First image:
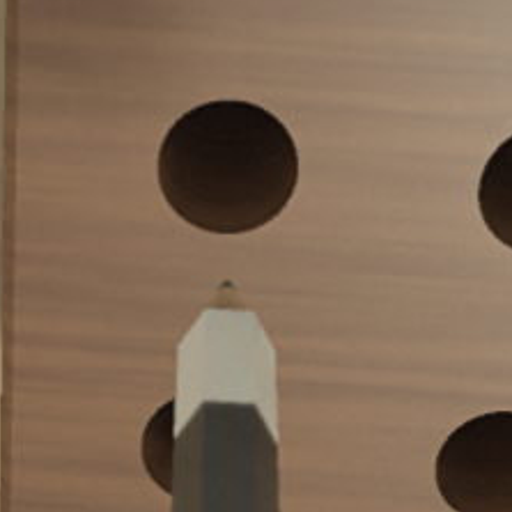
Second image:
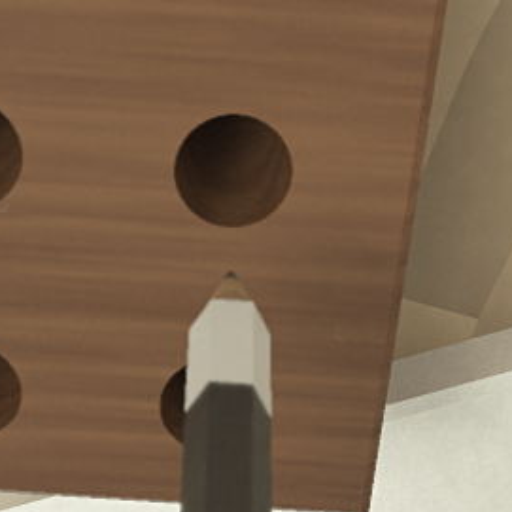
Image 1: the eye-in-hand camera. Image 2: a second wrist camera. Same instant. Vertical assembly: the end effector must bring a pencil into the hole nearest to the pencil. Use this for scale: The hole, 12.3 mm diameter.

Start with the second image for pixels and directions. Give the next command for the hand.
It's lined up and straight, so slide it straight in.
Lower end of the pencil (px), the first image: (227, 284)
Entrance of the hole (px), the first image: (227, 168)
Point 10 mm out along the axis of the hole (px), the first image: (226, 218)
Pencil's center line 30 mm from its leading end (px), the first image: (225, 481)
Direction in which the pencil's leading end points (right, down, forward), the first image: [0.02, -0.63, 0.78]
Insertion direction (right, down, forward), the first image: [0.03, -0.64, 0.77]
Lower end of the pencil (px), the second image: (230, 274)
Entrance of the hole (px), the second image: (233, 171)
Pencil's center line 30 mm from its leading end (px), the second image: (227, 450)
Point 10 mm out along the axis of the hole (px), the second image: (232, 215)
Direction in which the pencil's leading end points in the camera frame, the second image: [0.03, -0.67, 0.75]
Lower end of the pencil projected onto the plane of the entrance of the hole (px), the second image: (231, 173)
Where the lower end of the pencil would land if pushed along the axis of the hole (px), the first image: (229, 166)
